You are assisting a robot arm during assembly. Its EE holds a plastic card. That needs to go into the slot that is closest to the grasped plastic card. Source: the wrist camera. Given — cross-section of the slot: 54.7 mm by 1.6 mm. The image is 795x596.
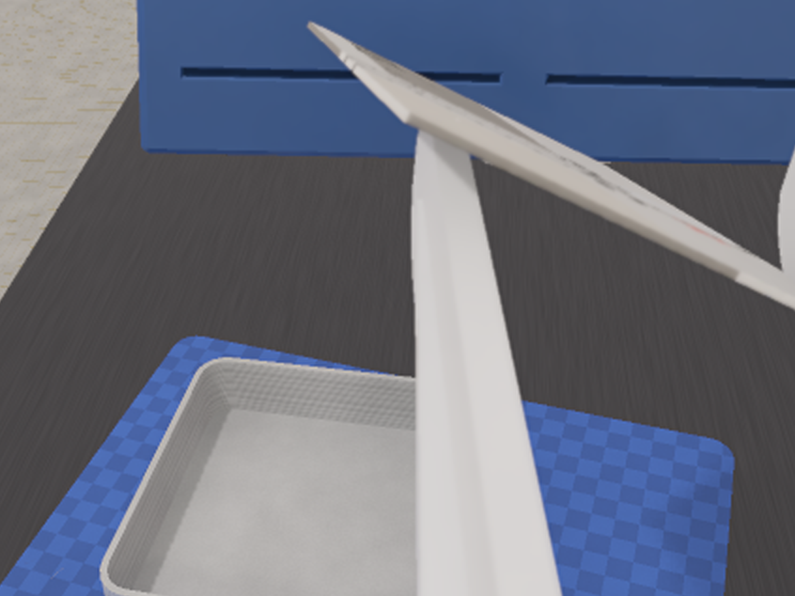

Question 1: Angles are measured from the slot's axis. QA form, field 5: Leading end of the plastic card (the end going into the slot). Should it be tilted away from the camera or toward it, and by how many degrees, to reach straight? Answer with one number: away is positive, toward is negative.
-10°
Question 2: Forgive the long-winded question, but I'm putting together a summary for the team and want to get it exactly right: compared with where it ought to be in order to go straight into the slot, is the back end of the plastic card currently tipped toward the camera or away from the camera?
Toward
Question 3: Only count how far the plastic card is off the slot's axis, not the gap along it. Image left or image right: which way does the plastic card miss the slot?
Image right
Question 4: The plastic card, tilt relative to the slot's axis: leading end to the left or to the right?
Left
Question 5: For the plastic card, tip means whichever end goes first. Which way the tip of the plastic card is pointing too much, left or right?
It points too much to the left.
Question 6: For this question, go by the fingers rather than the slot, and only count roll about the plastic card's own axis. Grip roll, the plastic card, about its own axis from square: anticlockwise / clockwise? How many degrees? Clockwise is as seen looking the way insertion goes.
25° clockwise
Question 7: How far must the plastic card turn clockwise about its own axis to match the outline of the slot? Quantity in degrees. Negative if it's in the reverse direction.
-26
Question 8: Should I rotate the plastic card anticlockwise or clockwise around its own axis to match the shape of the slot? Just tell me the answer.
Anticlockwise
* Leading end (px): [458, 97]
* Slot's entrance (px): [341, 76]
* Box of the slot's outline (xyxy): [186, 68, 496, 83]
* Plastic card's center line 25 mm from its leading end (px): [499, 124]
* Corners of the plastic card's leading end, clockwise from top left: [317, 25], [596, 161], [593, 165], [315, 30]
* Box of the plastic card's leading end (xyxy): [315, 25, 596, 165]
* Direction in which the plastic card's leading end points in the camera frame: [-0.10, -0.15, 0.98]
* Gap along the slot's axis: 13.3 mm
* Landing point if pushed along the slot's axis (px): [448, 70]
